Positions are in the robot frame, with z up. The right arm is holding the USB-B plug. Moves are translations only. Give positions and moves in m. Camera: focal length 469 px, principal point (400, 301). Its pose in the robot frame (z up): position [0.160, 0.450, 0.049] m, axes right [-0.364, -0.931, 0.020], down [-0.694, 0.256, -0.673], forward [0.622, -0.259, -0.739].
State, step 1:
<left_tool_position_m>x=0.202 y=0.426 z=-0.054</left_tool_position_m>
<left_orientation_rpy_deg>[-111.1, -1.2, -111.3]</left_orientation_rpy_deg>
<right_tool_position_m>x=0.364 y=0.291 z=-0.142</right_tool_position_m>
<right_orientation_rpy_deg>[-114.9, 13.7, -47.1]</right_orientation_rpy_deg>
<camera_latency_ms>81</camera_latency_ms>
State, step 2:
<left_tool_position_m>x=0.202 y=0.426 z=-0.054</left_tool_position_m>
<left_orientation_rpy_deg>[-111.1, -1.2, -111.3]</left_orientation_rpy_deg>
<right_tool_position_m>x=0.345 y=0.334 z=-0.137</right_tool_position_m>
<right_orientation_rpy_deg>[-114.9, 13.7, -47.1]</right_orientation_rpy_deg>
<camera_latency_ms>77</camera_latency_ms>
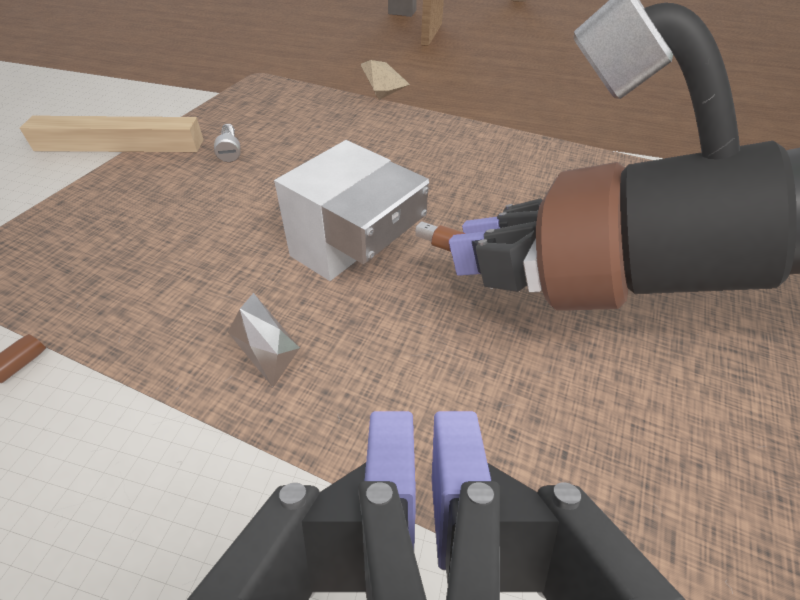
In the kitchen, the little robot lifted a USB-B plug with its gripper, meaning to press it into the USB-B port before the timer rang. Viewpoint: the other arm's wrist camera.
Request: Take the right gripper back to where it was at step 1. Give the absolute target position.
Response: x=0.364 y=0.291 z=-0.142
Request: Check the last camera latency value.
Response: 77 ms
